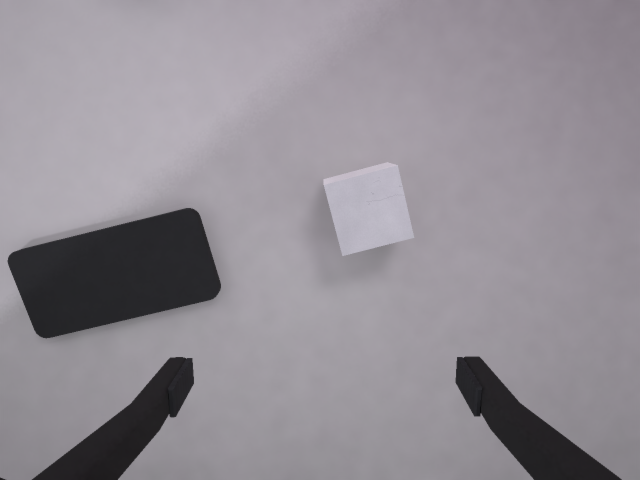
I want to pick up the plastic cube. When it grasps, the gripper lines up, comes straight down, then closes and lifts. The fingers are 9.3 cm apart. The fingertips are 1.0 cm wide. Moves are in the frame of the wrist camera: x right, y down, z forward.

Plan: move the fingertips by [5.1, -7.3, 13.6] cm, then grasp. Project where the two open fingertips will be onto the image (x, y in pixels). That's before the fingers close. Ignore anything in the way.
[330, 199] and [472, 198]

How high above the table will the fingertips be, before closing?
1.9 cm

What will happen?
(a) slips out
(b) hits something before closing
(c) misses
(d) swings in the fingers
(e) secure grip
b
